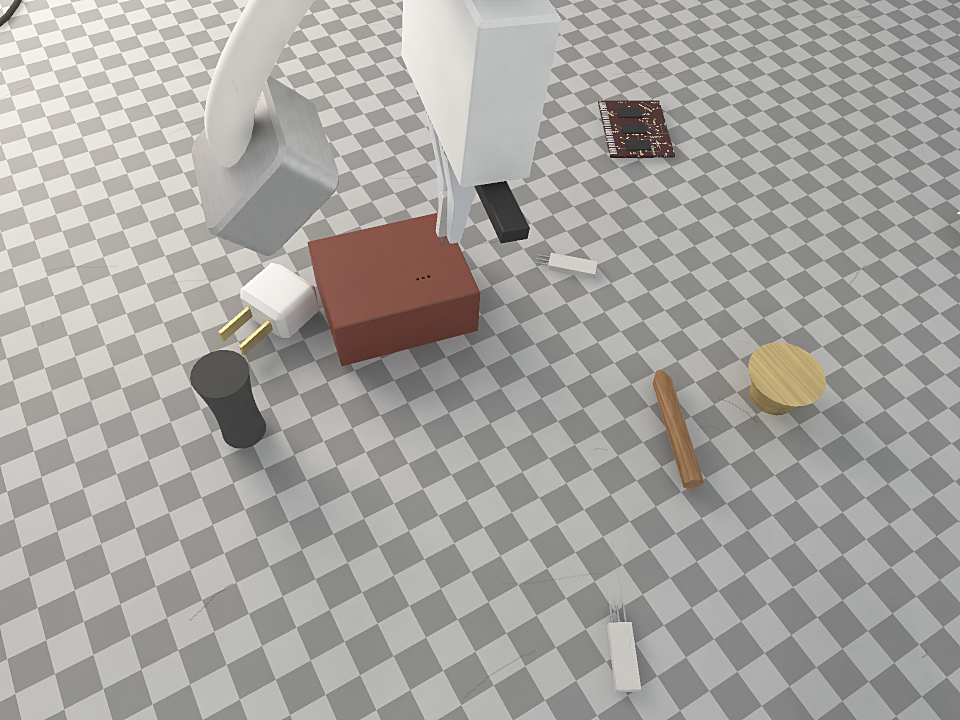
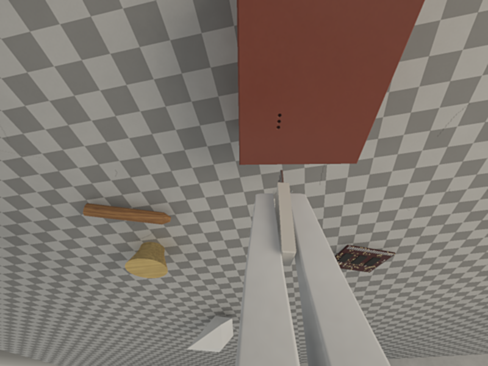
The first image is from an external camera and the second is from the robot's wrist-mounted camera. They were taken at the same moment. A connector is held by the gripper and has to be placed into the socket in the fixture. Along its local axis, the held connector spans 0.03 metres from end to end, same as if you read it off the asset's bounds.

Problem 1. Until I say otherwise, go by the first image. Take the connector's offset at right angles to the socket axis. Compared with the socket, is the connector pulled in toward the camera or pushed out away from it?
Pushed out
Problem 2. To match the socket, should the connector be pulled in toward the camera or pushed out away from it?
Pulled in
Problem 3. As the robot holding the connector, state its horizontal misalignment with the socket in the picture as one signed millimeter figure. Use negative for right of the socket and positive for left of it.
-10 mm
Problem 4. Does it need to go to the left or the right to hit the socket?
left
